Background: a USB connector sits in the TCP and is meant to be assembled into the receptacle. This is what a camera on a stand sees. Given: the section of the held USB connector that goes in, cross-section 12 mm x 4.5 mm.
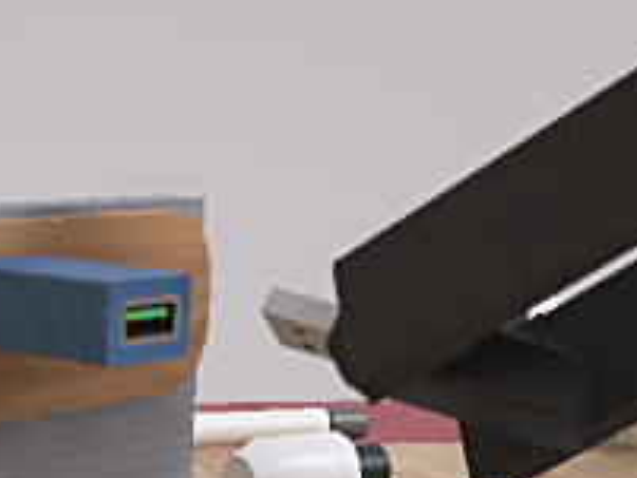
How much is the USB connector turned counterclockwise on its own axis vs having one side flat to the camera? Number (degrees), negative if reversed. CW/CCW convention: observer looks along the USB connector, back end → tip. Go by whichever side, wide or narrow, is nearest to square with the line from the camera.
-20
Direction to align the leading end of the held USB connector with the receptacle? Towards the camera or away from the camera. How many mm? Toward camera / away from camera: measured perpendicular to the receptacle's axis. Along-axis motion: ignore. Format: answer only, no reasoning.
towards, 1.4 mm
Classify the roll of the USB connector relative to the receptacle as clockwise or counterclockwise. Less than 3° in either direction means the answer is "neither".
clockwise
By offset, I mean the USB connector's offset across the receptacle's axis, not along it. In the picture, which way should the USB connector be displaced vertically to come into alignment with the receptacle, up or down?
Down
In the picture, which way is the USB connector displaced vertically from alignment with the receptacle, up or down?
Up
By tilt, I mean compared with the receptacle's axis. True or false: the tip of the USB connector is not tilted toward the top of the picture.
False
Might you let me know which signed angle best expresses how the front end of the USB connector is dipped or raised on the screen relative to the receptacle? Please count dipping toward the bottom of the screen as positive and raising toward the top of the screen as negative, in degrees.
-8°
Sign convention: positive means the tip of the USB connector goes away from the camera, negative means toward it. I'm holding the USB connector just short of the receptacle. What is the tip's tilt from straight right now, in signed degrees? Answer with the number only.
-12
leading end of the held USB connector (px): (276, 315)
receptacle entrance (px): (150, 320)
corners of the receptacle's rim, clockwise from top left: (125, 307), (175, 301), (174, 332), (124, 339)
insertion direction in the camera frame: [-0.76, -0.23, 0.61]
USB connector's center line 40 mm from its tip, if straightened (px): (513, 348)
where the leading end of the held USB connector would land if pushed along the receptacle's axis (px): (158, 299)
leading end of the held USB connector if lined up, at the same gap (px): (267, 337)
